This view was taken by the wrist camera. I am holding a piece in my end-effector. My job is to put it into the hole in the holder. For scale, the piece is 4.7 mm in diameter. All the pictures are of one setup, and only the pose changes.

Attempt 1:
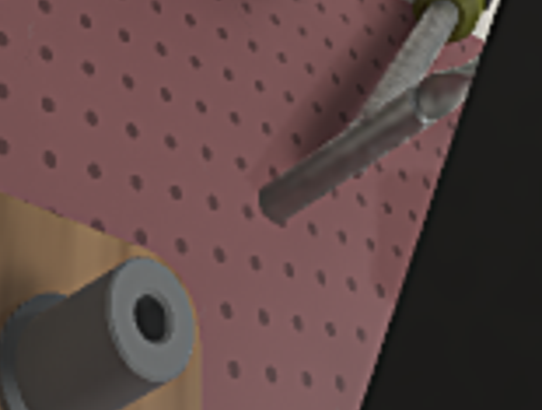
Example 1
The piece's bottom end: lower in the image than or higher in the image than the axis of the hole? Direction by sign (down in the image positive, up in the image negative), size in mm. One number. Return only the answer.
-3.8
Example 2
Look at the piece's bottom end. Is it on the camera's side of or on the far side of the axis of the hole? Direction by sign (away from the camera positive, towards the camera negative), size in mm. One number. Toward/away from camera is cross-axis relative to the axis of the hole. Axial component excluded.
6.0
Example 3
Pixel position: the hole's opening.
(153, 316)

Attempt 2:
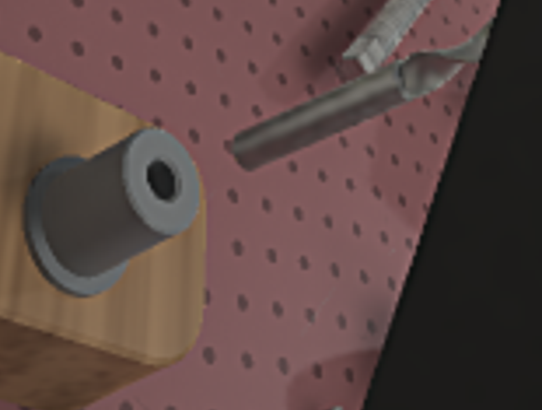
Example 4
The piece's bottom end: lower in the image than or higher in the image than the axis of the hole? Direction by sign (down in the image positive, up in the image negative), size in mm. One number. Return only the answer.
1.8
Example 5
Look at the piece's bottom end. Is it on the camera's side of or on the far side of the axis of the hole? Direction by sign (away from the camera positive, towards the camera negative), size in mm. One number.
-8.2
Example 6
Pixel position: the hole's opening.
(164, 178)

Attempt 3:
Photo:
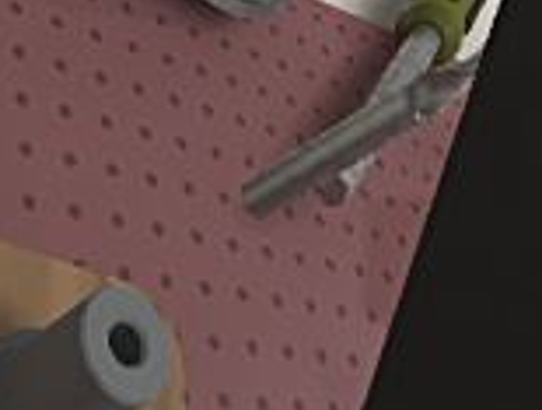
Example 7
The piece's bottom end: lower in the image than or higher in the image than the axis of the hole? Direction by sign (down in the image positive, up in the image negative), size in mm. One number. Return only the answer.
-4.6
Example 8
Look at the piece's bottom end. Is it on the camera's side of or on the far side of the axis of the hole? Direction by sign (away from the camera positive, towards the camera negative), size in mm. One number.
1.1
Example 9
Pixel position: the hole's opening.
(128, 341)

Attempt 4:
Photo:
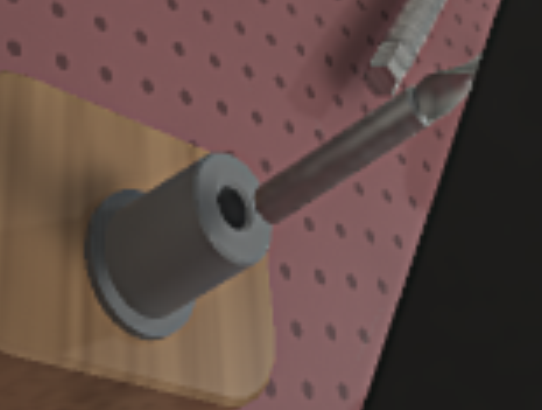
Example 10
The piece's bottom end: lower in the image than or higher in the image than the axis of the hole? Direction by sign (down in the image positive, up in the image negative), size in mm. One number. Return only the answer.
1.9
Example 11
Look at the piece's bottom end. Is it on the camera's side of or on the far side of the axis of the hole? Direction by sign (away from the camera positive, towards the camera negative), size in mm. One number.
-3.1
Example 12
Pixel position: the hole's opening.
(235, 205)

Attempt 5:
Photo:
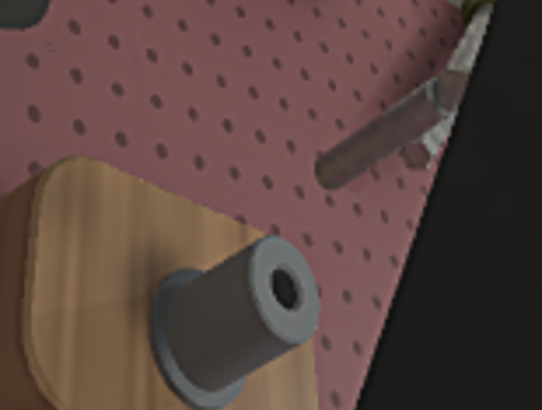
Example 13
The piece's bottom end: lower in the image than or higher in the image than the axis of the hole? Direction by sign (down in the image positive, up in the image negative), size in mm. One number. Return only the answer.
-9.2
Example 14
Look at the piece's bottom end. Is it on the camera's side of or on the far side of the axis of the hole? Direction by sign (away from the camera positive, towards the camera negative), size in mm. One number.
-4.8
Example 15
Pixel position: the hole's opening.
(286, 286)

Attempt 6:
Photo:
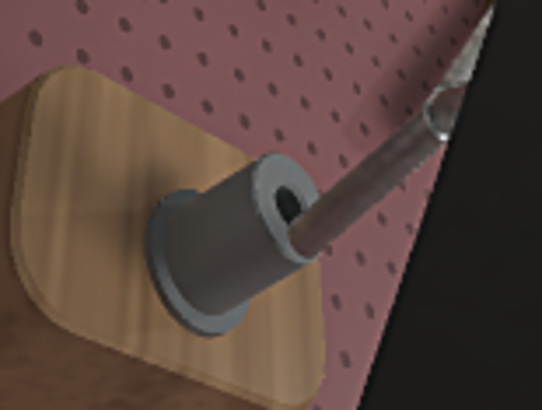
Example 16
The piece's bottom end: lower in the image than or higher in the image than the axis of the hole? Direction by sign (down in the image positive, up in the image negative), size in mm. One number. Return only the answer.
4.1
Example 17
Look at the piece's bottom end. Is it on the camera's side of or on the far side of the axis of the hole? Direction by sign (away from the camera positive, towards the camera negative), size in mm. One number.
-6.1
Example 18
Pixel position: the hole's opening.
(291, 205)

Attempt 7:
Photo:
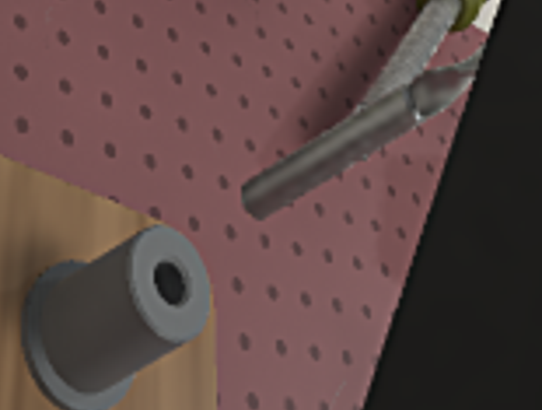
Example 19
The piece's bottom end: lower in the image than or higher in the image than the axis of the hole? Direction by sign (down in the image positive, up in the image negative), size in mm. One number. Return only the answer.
-2.9
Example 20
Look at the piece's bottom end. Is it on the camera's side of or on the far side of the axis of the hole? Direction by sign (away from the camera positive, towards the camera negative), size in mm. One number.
-3.6
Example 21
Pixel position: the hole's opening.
(172, 280)

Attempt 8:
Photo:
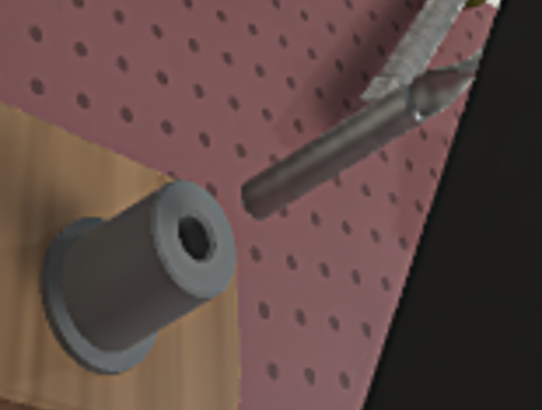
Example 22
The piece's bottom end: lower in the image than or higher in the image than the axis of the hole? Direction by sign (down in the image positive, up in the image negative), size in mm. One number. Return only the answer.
0.0
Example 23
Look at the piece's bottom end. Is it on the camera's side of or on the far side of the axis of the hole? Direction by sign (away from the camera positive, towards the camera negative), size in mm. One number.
0.0
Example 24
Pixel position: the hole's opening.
(197, 235)
